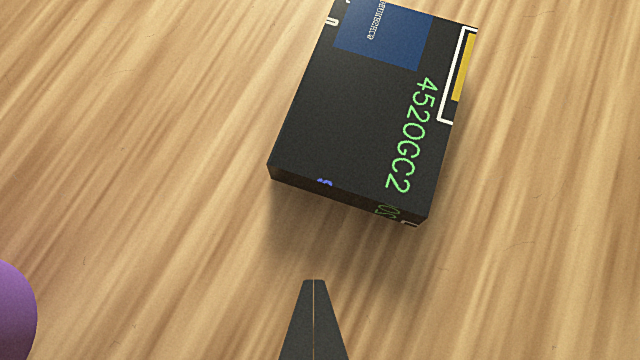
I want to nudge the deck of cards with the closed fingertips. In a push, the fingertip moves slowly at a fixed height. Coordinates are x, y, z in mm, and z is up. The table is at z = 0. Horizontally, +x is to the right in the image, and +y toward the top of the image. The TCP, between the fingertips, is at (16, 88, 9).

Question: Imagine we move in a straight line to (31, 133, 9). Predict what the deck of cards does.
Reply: It slides along with almost no turn.
